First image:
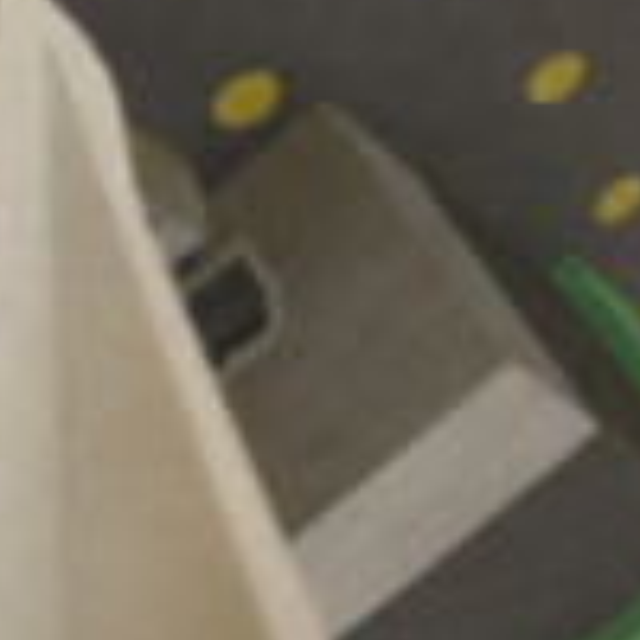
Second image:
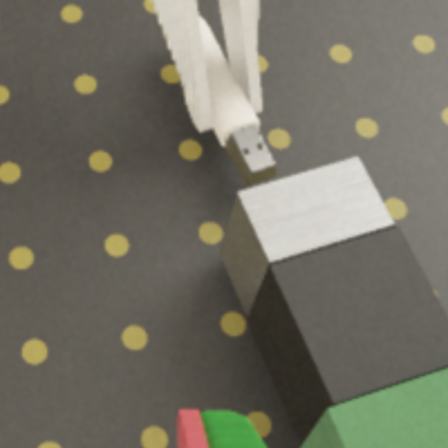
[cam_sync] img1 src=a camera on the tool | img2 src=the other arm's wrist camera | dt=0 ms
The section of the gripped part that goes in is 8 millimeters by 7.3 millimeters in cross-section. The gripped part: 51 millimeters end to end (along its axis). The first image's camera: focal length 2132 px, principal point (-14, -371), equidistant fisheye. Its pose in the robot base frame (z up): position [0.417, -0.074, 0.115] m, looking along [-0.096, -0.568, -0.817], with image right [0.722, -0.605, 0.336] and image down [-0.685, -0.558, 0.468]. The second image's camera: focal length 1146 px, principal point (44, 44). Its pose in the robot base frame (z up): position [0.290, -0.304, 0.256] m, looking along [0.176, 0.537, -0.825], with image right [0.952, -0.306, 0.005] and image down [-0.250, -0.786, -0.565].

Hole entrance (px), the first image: (221, 317)
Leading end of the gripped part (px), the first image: (162, 227)
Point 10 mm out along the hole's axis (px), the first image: (152, 274)
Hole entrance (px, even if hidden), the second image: (271, 219)
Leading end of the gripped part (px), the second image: (262, 175)
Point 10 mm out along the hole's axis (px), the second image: (254, 182)
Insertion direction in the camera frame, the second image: [0.31, 0.79, -0.54]
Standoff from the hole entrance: 11.8 mm
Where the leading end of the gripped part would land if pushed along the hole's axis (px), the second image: (282, 218)
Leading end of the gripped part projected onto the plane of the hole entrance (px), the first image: (242, 280)
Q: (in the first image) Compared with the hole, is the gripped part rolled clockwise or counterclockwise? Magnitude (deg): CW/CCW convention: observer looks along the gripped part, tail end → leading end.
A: 5.5° clockwise
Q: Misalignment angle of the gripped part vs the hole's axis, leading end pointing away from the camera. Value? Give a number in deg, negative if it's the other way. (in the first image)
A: -1.8
